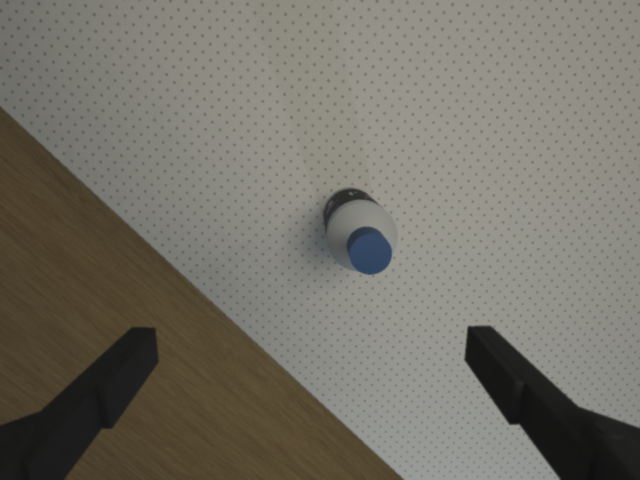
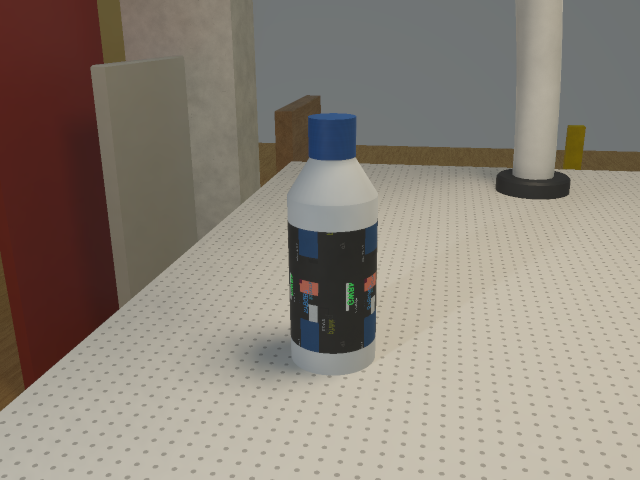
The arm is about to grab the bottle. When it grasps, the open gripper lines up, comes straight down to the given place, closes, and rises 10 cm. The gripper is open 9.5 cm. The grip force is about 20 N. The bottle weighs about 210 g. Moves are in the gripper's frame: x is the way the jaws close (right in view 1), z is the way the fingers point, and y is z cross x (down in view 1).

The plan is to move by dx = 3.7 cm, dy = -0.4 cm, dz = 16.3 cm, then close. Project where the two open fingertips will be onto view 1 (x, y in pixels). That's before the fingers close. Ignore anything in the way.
[297, 224] and [431, 224]

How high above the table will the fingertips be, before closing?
12.9 cm

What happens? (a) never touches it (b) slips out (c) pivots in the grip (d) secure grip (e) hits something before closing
b
